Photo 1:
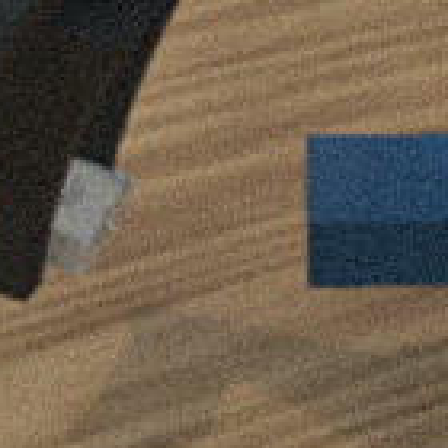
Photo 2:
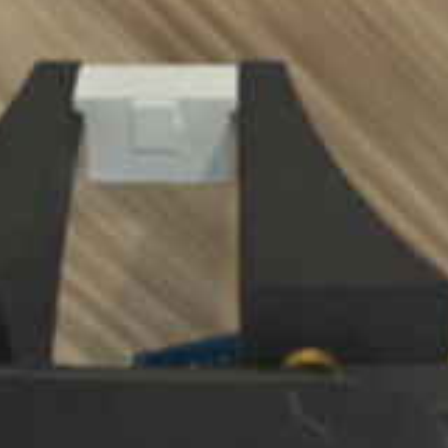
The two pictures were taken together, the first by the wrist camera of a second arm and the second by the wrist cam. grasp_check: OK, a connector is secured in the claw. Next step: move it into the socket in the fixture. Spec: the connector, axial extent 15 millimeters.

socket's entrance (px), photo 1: (306, 210)
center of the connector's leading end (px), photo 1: (108, 227)
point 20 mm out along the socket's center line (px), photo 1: (179, 212)
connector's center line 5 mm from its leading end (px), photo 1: (79, 216)
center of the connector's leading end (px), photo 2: (161, 166)
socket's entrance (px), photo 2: (204, 360)
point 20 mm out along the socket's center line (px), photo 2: (163, 256)
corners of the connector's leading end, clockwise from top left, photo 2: (94, 150), (231, 151), (231, 183), (88, 182)
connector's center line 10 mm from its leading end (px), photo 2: (158, 111)
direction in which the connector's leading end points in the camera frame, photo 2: [0.00, 0.85, 0.53]
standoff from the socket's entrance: 32 mm
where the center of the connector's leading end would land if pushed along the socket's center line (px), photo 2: (224, 339)
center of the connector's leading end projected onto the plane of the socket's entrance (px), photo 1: (307, 224)
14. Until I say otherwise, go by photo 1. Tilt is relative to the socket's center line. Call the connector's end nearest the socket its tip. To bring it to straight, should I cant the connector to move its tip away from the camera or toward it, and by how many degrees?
Tip away from the camera, 7°
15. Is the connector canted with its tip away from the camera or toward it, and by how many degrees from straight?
Tip toward the camera, 7°
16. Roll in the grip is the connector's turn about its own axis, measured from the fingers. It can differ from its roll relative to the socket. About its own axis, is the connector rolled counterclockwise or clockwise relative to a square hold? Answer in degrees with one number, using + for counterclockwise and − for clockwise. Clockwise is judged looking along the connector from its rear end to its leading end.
0
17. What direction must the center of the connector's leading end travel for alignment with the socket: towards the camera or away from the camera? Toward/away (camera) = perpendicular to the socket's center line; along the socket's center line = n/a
towards
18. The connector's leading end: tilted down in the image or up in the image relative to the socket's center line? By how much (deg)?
down, 20 deg
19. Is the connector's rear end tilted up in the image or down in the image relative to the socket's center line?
up
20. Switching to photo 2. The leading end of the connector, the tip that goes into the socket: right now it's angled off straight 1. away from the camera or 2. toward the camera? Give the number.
1
